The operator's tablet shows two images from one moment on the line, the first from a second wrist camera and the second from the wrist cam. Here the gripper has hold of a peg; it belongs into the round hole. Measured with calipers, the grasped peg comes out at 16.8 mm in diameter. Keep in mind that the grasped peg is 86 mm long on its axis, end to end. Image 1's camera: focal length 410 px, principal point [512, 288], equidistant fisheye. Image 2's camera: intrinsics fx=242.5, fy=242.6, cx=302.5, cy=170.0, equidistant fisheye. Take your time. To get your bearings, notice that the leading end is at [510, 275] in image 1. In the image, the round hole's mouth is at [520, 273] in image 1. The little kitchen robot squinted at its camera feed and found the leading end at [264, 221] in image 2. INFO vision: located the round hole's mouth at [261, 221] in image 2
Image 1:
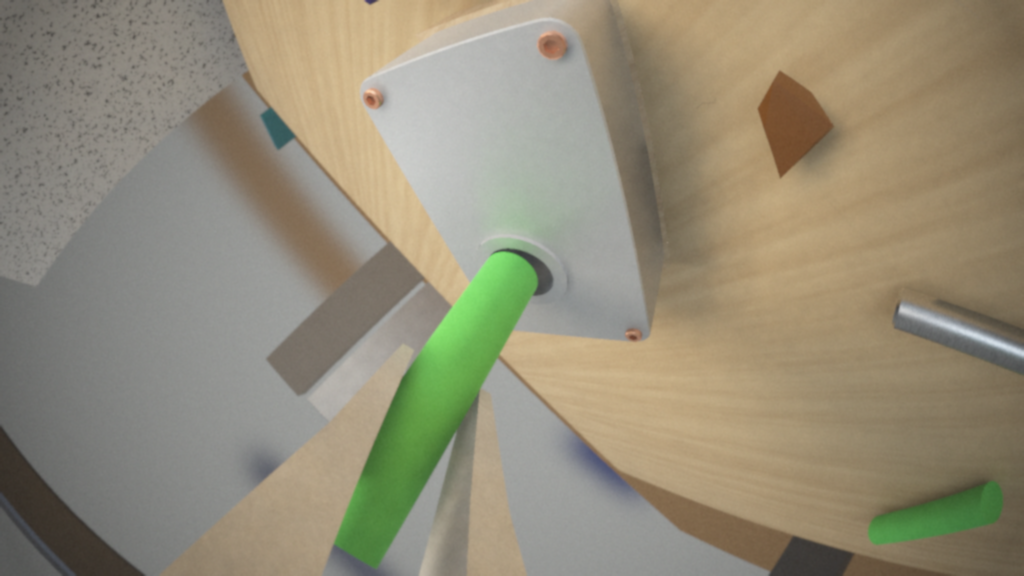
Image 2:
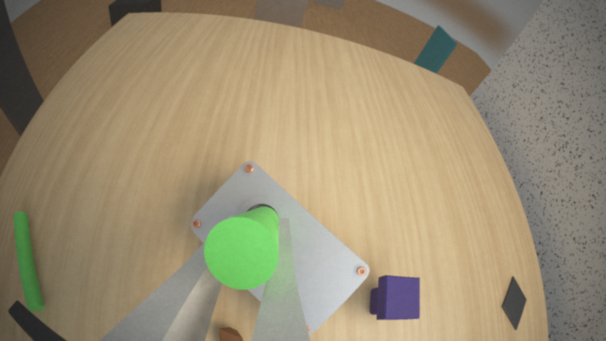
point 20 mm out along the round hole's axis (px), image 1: [495, 326]
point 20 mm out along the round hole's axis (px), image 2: [253, 219]
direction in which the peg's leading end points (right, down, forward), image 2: [-0.10, 0.12, 0.99]
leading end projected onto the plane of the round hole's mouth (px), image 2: [265, 221]
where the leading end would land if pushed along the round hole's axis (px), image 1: [513, 269]
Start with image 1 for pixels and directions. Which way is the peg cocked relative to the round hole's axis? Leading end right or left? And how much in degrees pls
right, 5 degrees
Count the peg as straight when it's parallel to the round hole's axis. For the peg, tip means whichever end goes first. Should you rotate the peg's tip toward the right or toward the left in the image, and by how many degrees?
Toward the left, 5°
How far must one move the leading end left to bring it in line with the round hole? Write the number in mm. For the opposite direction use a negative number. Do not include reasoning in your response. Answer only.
-2.2
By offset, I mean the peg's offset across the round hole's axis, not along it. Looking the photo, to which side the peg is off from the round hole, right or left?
Left
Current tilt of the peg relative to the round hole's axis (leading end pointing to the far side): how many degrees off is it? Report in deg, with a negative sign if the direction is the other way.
9
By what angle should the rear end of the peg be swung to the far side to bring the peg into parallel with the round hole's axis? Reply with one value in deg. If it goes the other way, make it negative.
9
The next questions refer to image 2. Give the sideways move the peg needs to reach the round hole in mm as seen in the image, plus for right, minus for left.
-2.3 mm
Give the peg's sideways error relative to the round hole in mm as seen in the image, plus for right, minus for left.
+2.3 mm
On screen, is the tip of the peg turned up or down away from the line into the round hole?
up
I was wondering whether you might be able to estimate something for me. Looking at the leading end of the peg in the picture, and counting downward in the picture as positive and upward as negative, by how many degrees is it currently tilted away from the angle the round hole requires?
-8°
